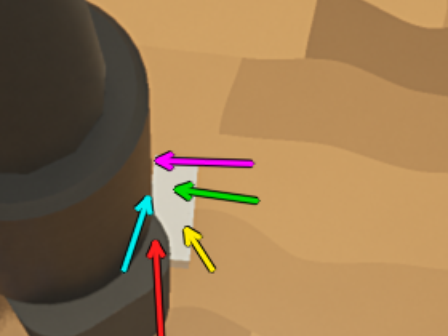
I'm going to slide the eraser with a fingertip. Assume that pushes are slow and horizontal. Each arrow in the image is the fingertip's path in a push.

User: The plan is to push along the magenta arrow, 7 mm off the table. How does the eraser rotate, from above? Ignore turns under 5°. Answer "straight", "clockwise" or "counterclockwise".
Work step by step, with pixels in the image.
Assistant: The push goes from (251, 163) to (158, 160).
In the image, it goes mostly left.
The center of mass is at (171, 211).
The push's line passes above the center of mass.
Pushing left, above the center of mass, turns it counterclockwise.
Answer: counterclockwise
